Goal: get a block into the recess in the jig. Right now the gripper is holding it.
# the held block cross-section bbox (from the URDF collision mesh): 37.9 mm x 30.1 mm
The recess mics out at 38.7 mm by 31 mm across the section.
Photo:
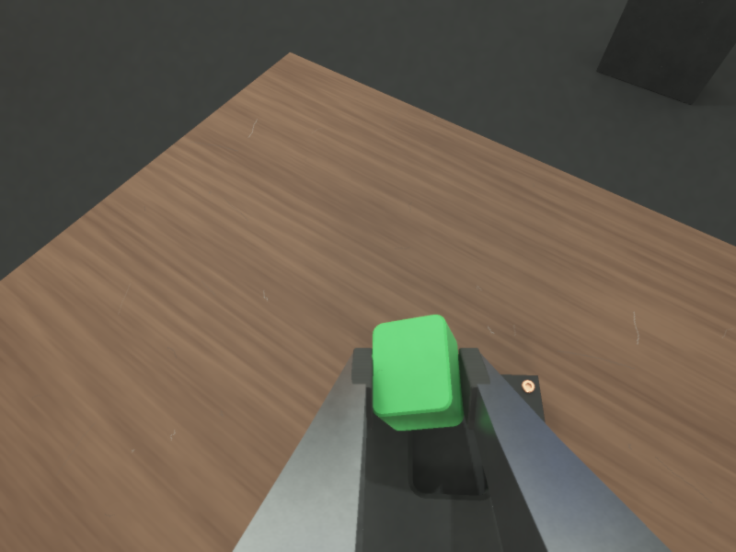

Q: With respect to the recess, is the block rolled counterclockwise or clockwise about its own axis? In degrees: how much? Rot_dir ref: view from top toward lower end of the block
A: 2° counterclockwise

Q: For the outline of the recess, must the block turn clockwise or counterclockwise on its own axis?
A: Clockwise

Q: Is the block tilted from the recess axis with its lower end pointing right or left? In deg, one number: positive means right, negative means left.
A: +20
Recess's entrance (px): (449, 442)
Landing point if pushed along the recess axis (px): (422, 392)

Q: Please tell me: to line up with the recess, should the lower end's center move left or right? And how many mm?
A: 10.4 mm right

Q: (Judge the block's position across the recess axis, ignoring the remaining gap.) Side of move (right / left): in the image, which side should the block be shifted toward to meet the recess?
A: Right
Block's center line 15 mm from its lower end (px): (414, 369)
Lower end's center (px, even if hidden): (424, 382)
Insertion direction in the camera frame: [0.02, 0.50, 0.86]

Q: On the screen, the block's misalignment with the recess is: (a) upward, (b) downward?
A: (a) upward

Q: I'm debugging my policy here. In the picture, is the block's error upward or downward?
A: Upward
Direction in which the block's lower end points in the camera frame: [0.36, 0.51, 0.78]
